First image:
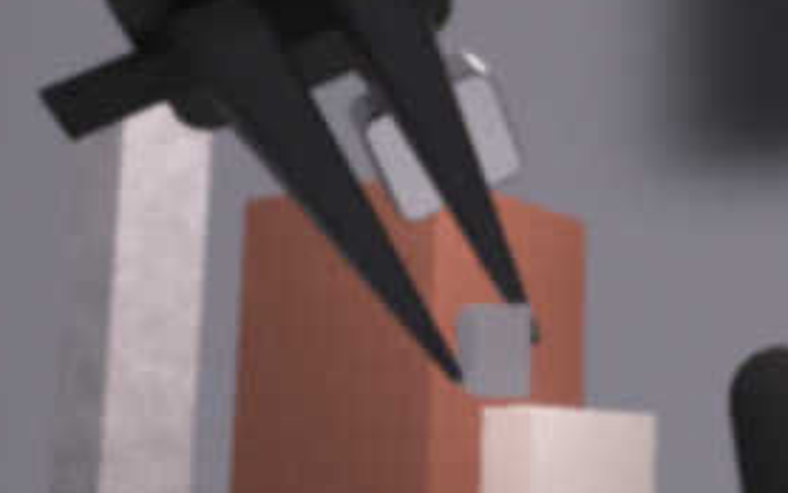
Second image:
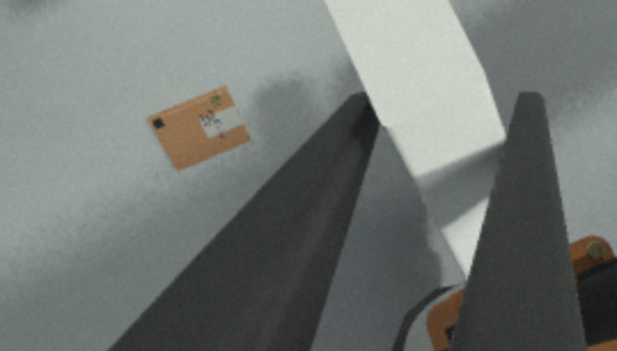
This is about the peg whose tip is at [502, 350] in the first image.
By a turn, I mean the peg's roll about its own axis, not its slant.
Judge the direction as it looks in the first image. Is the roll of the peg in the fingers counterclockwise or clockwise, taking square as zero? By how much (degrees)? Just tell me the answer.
clockwise, 29°

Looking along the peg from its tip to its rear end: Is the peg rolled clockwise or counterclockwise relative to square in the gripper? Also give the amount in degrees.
clockwise, 29°
